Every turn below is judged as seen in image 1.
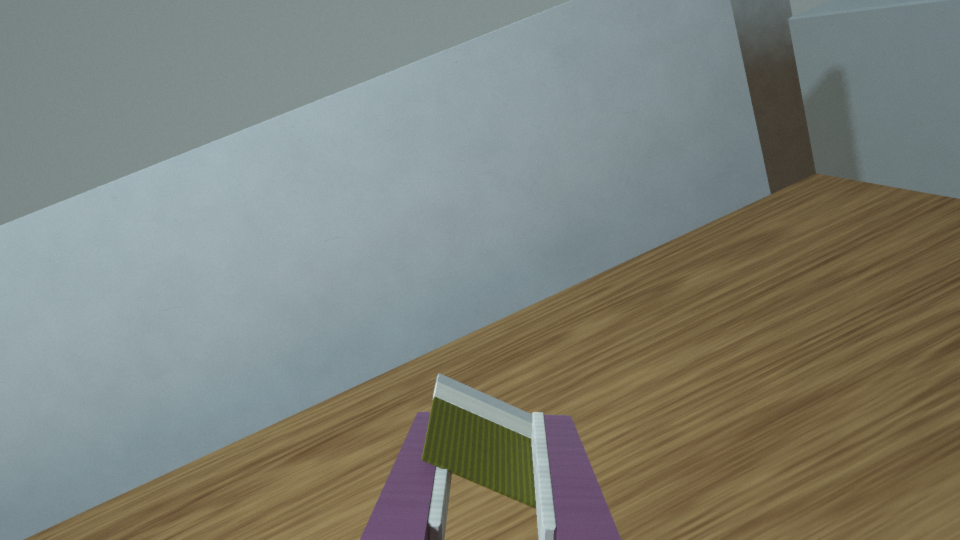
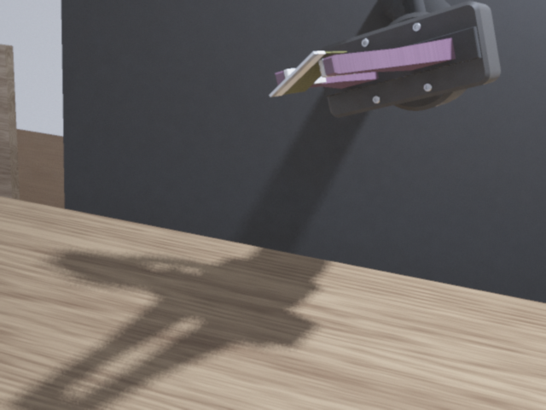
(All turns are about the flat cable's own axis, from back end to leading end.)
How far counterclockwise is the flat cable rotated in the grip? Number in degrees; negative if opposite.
-25
